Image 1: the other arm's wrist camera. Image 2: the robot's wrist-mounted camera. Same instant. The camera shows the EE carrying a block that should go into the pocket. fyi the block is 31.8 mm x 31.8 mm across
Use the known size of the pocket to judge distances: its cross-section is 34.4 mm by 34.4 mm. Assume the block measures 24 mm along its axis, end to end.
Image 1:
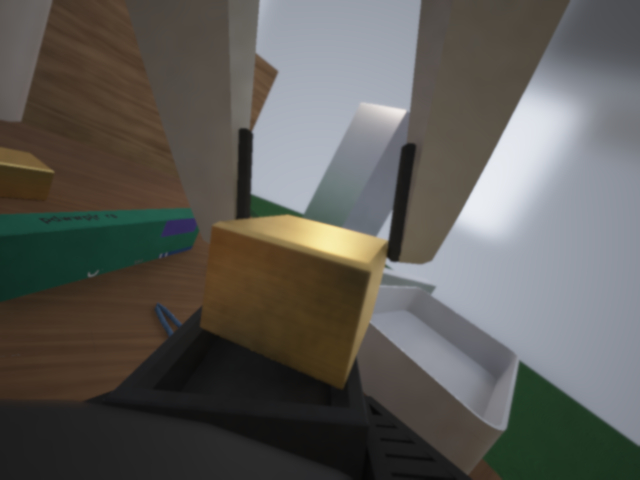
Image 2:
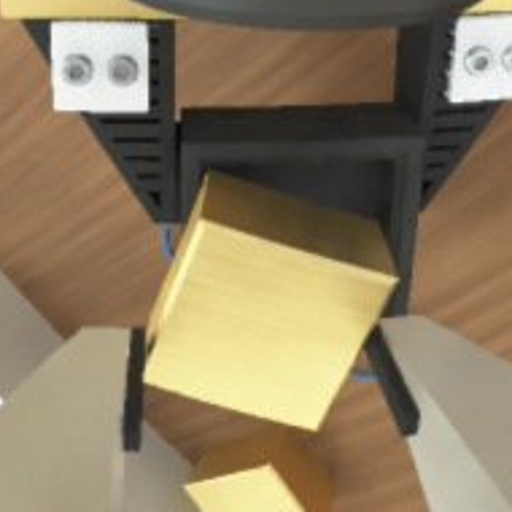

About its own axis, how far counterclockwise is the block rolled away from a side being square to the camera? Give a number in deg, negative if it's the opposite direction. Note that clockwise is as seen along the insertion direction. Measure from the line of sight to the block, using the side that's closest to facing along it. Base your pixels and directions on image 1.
-19
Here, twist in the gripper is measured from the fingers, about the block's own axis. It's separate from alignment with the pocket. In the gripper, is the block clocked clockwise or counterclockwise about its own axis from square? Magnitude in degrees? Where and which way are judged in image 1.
19 degrees clockwise
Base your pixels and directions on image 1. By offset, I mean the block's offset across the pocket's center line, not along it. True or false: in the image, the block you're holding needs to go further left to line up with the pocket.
True
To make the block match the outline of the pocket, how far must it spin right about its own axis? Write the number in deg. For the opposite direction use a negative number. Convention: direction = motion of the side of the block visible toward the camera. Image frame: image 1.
+19
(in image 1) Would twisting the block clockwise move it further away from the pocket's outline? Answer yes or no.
Yes
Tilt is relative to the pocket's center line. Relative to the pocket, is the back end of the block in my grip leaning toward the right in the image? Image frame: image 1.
Yes
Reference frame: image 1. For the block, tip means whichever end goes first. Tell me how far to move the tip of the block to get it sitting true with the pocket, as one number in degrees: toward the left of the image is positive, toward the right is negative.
-6°
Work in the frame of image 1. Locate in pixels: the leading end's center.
(297, 325)
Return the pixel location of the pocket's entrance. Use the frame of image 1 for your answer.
(265, 337)
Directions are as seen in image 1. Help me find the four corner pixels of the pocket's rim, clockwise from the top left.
(221, 301), (333, 312), (338, 398), (150, 380)
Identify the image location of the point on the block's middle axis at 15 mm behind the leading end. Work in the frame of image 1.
(309, 268)
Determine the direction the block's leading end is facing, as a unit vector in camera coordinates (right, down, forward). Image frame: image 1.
[-0.19, 0.96, 0.20]
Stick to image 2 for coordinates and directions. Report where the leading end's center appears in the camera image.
(262, 269)
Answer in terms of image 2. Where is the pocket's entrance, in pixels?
(302, 251)
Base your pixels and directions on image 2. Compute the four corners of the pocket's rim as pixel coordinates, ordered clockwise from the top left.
(210, 169), (398, 161), (383, 321), (207, 331)
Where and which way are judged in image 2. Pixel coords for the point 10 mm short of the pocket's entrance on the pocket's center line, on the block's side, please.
(311, 276)
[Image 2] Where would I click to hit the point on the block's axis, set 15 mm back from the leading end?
(263, 309)
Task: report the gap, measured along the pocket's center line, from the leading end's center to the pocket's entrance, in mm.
3.2
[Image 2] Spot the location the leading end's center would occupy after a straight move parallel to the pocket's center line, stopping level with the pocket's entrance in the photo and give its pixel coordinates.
(260, 261)
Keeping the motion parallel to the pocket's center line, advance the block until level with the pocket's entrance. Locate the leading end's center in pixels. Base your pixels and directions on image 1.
(296, 336)
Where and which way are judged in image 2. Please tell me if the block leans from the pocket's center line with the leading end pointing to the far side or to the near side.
far side
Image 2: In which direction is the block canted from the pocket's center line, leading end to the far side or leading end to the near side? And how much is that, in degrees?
2 degrees to the far side
